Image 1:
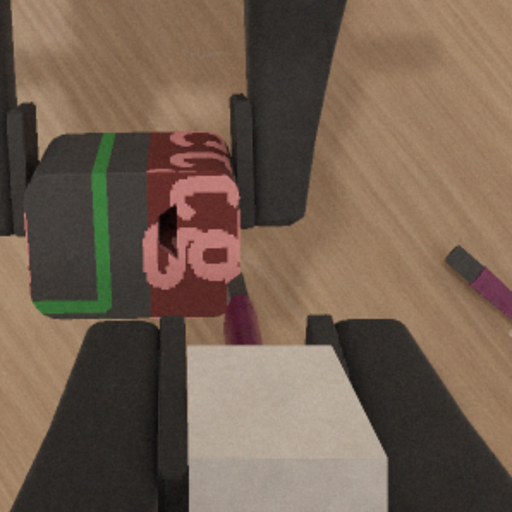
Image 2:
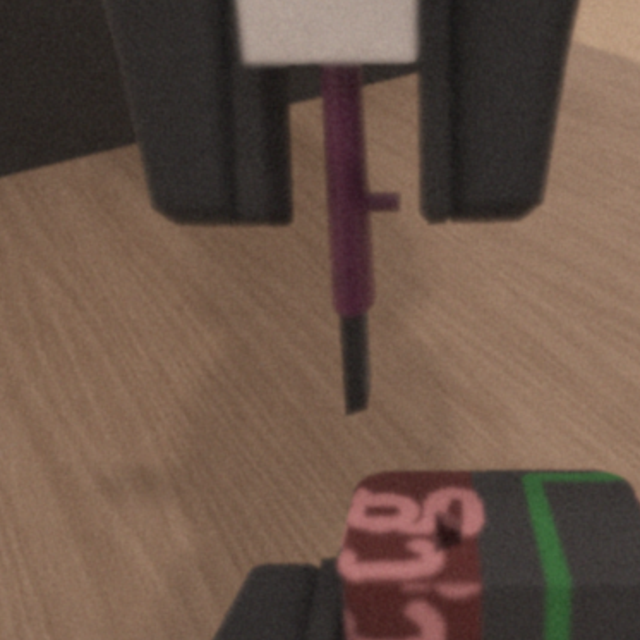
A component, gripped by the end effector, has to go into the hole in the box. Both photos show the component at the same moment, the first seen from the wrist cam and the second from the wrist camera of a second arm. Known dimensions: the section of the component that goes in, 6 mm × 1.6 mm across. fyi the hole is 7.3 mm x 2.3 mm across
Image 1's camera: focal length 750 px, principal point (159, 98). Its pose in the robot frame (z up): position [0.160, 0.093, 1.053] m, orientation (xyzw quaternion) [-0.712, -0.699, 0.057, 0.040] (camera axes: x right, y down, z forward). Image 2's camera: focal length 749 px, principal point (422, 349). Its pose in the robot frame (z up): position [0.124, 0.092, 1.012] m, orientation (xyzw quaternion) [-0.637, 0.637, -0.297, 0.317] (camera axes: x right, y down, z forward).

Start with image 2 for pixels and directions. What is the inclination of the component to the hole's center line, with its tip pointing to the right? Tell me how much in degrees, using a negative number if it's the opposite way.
0

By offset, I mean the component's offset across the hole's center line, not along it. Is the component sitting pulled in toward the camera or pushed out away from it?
Pushed out away from the camera, 3.3 mm.

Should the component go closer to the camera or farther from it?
Closer

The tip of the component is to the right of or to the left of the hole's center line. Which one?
Left

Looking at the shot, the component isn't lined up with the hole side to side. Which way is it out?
Left

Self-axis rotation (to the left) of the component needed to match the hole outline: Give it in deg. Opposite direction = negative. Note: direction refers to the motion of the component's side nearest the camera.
0

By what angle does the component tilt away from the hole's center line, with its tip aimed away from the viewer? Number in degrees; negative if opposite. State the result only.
11
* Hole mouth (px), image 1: (167, 232)
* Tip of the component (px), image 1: (234, 298)
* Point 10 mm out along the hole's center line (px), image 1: (167, 272)
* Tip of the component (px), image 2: (359, 397)
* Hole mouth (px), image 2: (448, 529)
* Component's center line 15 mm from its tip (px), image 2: (349, 222)
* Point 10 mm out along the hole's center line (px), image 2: (447, 415)
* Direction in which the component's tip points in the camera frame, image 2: [0.01, 0.89, 0.45]
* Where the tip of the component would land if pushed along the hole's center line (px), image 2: (364, 512)
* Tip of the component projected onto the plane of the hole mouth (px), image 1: (227, 253)

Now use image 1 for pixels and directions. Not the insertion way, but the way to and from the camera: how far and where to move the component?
3.3 mm closer to the camera
